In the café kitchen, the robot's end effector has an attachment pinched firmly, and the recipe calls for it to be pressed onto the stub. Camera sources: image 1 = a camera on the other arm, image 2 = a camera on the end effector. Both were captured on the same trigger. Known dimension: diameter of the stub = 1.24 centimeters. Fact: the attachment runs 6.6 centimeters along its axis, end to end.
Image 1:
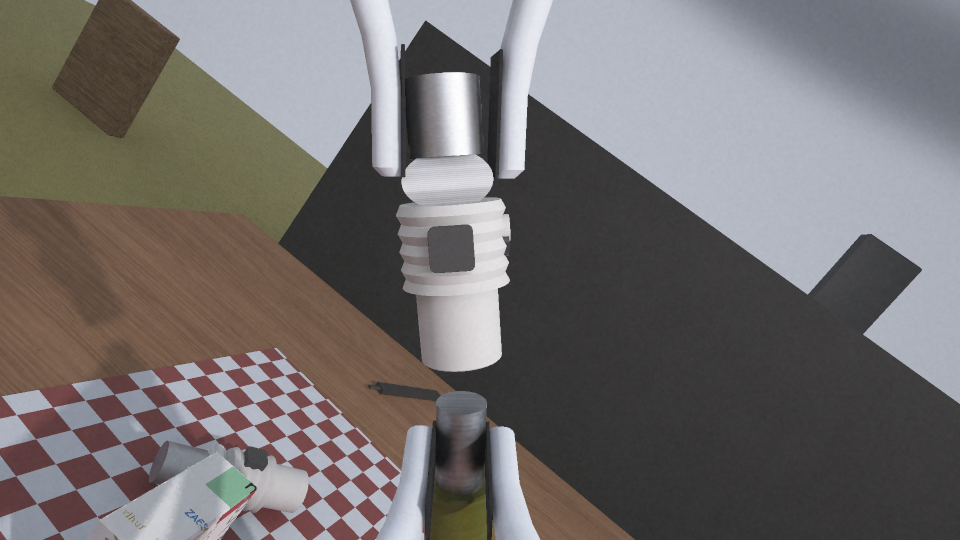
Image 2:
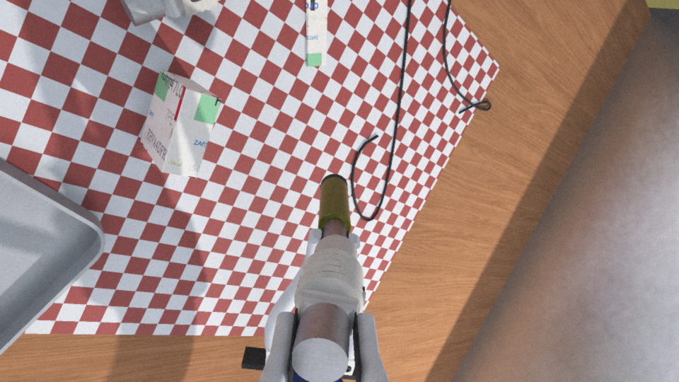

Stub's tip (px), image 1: (461, 402)
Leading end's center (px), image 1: (461, 357)
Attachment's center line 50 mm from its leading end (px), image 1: (446, 150)
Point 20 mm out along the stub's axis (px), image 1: (463, 324)
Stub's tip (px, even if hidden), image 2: (334, 249)
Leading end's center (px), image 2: (335, 254)
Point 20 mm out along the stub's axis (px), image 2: (335, 273)
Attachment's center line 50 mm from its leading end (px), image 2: (324, 326)
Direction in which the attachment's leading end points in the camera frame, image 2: [0.07, -0.34, 0.94]
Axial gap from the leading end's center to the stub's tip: 10.2 mm
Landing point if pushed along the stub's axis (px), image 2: (335, 242)
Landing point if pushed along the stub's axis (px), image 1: (461, 395)
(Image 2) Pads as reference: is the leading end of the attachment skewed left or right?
Right
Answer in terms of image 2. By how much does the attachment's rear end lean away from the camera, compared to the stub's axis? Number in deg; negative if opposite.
-3
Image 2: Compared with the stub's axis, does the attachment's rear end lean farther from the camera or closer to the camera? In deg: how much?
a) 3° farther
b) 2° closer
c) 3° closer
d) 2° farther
c
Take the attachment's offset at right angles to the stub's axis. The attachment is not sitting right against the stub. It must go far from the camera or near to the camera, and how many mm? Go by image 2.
Far from the camera, by 3.7 mm.
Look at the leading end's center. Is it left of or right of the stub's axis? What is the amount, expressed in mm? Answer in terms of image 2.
Right, 0.5 mm
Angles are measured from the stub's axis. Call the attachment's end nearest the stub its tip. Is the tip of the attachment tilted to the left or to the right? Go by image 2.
The tip is tilted to the right.
